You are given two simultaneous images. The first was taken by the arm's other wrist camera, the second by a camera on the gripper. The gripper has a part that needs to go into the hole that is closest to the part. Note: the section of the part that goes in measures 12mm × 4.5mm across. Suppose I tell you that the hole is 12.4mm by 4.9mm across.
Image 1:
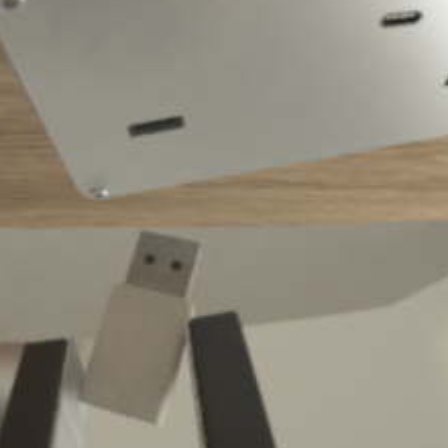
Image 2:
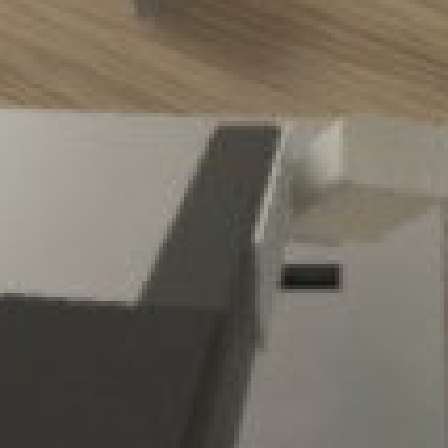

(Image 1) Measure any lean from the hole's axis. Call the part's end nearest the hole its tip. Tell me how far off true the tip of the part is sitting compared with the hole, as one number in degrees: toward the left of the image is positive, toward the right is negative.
-24°

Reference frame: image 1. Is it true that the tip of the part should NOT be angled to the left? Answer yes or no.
no

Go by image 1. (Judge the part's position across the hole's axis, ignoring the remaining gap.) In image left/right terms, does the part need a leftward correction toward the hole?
No

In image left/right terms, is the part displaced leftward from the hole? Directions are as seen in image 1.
Yes

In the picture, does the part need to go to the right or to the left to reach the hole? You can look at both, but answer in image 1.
It needs to go to the right.
